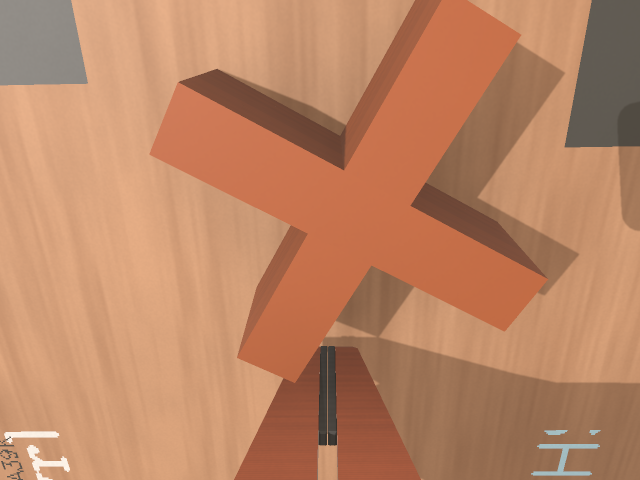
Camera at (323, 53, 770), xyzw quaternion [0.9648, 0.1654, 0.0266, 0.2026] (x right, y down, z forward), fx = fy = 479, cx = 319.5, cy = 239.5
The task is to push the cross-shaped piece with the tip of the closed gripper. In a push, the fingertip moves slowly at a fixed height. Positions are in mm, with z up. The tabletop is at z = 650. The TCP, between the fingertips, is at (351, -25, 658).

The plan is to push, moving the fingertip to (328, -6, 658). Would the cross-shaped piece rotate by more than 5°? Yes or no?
Yes
